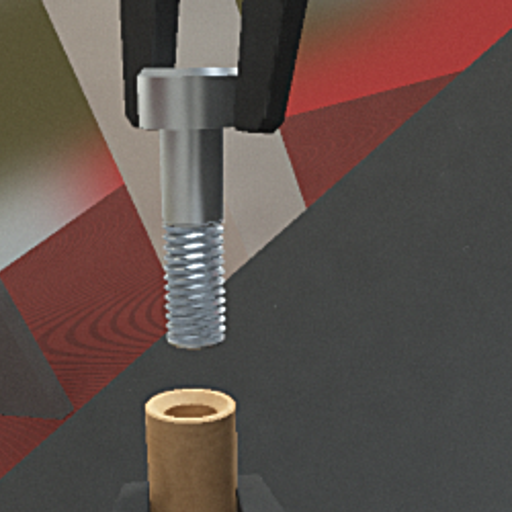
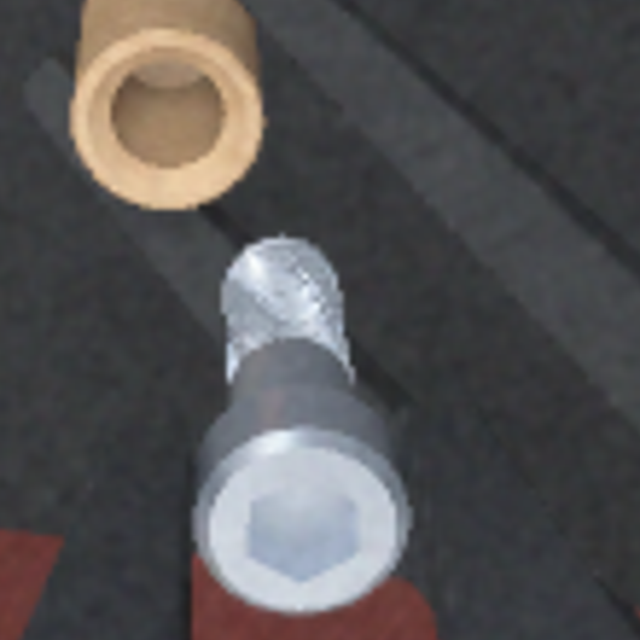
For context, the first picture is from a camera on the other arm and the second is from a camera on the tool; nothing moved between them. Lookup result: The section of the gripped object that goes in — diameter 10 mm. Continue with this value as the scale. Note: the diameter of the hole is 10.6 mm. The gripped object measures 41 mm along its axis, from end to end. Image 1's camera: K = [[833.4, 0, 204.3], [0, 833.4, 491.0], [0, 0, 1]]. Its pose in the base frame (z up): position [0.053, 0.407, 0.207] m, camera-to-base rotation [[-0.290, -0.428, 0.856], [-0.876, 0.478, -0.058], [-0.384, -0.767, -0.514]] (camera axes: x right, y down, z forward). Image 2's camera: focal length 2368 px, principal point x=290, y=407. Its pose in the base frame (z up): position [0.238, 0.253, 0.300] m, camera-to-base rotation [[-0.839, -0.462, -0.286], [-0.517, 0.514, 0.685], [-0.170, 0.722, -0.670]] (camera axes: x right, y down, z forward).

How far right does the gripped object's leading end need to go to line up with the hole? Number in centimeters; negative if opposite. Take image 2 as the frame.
-0.94
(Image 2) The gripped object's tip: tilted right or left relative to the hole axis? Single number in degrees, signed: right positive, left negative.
0
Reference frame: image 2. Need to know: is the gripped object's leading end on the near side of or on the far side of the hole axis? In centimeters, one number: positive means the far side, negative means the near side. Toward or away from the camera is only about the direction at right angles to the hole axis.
0.93
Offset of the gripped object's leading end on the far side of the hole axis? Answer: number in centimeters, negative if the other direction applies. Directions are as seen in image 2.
0.93
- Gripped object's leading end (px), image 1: x=195, y=340
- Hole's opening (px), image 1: x=190, y=404
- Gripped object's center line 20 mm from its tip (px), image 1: x=193, y=217
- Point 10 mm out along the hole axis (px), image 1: x=189, y=353
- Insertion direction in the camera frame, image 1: [0.02, 0.89, 0.45]
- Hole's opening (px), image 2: x=167, y=122
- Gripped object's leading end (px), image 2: x=281, y=286
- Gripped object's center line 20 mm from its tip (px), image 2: x=290, y=394
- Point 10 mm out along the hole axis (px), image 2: x=167, y=164
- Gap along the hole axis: 1.63 cm
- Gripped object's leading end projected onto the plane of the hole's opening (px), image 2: x=274, y=212
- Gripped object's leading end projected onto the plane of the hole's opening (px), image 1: x=198, y=430
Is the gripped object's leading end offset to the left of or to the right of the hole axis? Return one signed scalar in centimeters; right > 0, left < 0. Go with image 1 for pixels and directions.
0.13
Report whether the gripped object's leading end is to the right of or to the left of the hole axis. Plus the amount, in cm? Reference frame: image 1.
0.13 cm right
